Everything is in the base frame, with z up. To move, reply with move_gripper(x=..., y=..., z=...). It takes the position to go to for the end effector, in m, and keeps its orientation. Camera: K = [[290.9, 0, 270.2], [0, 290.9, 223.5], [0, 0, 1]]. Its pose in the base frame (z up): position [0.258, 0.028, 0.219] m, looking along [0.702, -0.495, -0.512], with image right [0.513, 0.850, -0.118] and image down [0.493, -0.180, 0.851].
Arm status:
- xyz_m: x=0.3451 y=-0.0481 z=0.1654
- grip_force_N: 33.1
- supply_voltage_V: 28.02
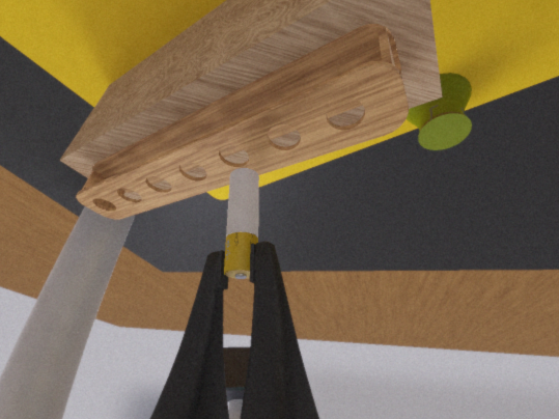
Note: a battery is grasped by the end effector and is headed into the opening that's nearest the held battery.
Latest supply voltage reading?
28.02 V
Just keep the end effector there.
move_gripper(x=0.3451, y=-0.0481, z=0.1654)
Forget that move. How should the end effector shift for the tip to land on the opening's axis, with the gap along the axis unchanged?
move_gripper(x=0.3384, y=-0.0516, z=0.1654)
